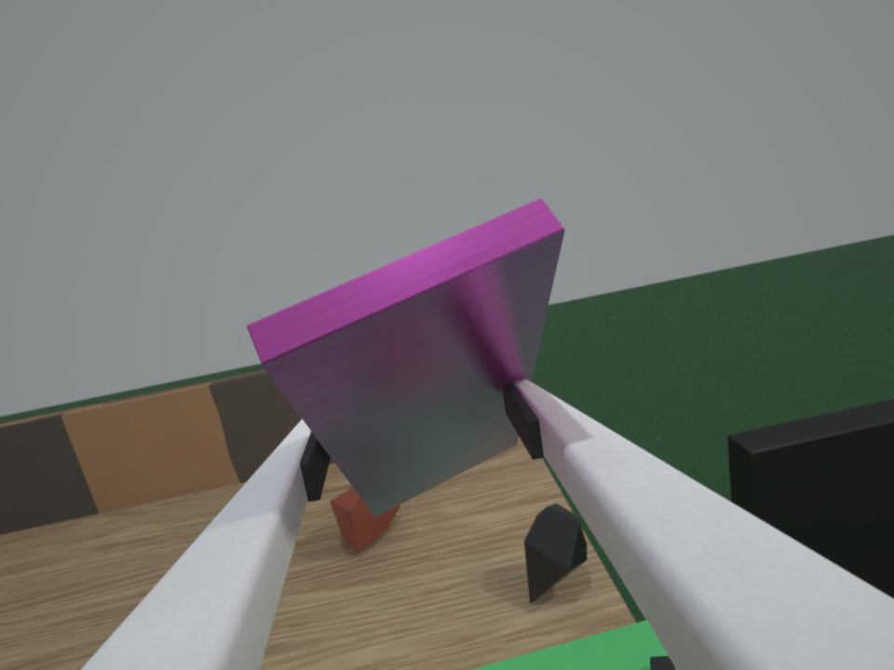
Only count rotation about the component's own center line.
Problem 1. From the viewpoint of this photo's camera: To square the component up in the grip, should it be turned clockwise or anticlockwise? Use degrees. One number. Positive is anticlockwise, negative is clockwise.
-16.4
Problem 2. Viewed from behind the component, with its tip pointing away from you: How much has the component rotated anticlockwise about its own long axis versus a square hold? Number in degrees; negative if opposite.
16.4
